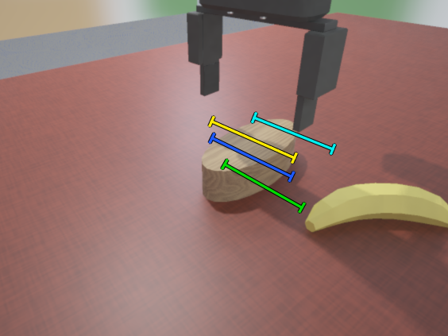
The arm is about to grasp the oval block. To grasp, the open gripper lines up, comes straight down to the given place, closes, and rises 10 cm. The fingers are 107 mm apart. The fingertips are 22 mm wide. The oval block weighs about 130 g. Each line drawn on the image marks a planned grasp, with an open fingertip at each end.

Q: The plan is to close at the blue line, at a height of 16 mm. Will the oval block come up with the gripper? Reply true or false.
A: true
